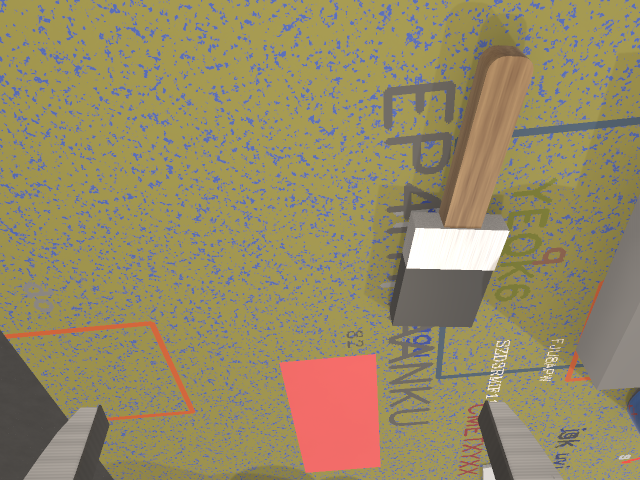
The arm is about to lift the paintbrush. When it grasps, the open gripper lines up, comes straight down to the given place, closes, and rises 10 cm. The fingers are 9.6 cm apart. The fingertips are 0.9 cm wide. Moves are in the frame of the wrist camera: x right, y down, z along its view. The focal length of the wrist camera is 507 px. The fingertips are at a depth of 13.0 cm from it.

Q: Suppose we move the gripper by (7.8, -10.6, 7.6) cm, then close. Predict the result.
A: It's held firmly, and lifts cleanly.

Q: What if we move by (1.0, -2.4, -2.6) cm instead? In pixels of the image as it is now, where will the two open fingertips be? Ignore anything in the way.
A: (103, 339) and (569, 336)

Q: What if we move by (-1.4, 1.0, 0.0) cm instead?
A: (50, 454) and (427, 448)

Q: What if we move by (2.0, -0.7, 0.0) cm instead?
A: (185, 387) and (557, 383)

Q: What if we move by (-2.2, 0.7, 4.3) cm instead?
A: (92, 391) and (376, 388)

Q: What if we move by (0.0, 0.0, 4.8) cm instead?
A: (164, 367) and (438, 364)

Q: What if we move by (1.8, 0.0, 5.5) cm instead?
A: (220, 362) and (482, 359)
